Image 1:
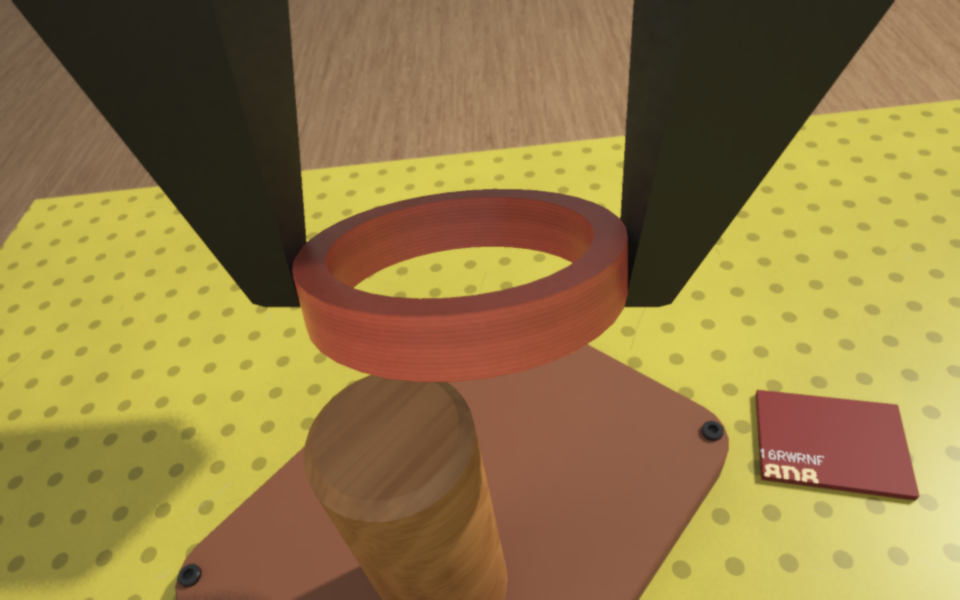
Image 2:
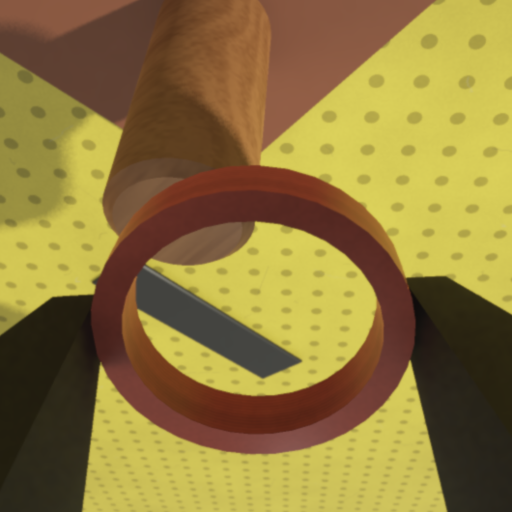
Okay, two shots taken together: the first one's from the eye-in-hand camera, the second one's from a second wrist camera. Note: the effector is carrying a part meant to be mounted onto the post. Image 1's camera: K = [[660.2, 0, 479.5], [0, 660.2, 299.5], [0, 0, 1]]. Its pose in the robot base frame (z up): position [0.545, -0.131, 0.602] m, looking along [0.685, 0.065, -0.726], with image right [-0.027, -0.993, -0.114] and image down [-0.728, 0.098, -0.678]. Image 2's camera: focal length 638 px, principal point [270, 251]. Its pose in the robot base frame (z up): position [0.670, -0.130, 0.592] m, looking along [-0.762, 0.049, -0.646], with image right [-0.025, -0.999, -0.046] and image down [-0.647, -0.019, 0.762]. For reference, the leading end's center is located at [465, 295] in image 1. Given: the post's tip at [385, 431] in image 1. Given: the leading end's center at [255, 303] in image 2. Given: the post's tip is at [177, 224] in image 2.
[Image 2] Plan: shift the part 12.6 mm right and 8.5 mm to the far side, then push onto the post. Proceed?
No. That move goes the wrong way. Tilt the part's back end 2 degrees right and 20 degrees to the far side, pivoting on its leading end. Move the part 12.6 mm left and 8.5 mm to the far side. Then slide it straight on.
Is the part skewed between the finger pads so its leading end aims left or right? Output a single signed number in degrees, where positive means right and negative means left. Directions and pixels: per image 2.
5
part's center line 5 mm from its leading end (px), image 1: [461, 258]
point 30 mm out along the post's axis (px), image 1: [325, 282]
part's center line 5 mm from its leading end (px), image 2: [253, 326]
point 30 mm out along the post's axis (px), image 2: [145, 395]
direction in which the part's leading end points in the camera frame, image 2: [0.03, -0.49, 0.87]
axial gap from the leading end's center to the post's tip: 19.5 mm
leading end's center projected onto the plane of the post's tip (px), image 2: [263, 198]
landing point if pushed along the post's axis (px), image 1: [483, 386]
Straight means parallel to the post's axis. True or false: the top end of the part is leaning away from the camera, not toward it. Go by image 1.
True
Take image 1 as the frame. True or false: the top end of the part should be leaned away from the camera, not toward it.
False
